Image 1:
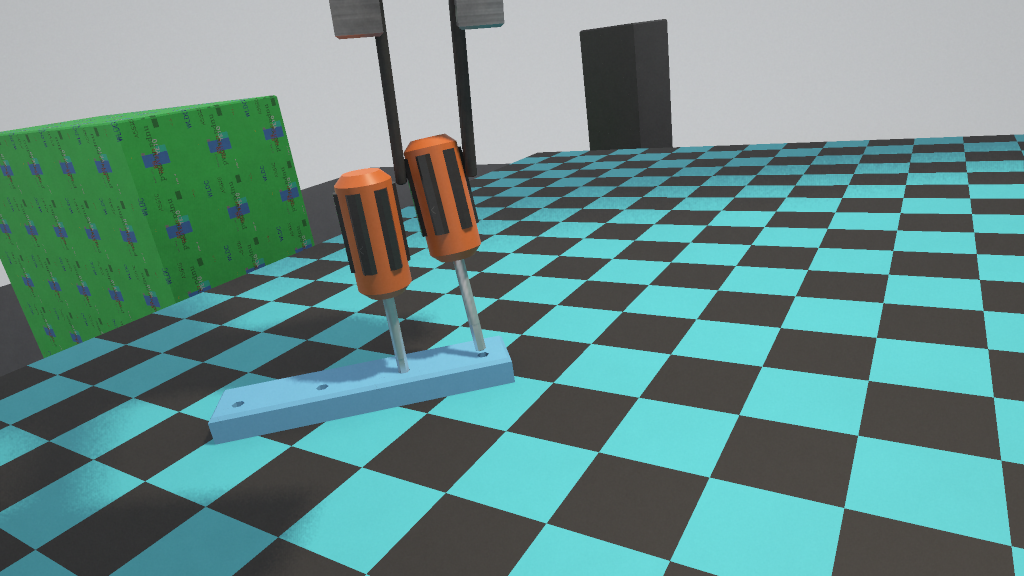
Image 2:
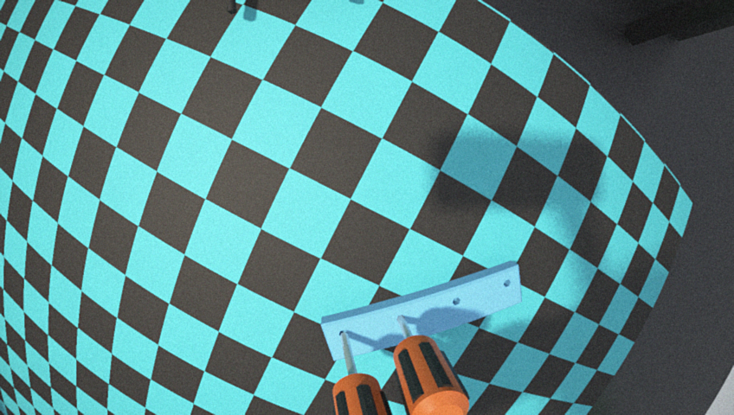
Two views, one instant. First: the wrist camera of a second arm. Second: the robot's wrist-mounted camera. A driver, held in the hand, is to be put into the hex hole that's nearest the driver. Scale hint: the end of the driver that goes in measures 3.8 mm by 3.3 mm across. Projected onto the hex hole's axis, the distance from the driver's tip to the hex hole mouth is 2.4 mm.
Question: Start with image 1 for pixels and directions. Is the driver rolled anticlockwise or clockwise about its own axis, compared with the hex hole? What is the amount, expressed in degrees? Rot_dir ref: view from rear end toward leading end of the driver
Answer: Can't tell exactly from this view: somewhere between 9° clockwise and 25° anticlockwise. I'd look again from closer, or from another side.
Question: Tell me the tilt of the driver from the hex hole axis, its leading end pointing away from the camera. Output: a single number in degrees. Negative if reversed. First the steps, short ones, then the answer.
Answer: If it were straight, the driver would be seen about 65° from end-on
It's seen about 73° from end-on
Its rear end leans 73 - 65 = 8° further from the camera, so its leading end points nearer to the camera
Final answer: -8
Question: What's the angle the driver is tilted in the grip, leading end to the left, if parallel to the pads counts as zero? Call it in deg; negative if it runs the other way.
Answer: -7
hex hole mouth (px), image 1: (483, 354)
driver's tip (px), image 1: (480, 349)
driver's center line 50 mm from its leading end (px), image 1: (446, 212)
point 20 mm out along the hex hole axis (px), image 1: (474, 303)
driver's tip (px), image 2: (344, 335)
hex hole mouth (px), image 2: (343, 333)
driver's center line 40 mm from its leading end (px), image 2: (357, 395)
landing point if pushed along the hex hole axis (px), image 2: (343, 332)
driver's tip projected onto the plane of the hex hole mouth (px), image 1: (481, 355)
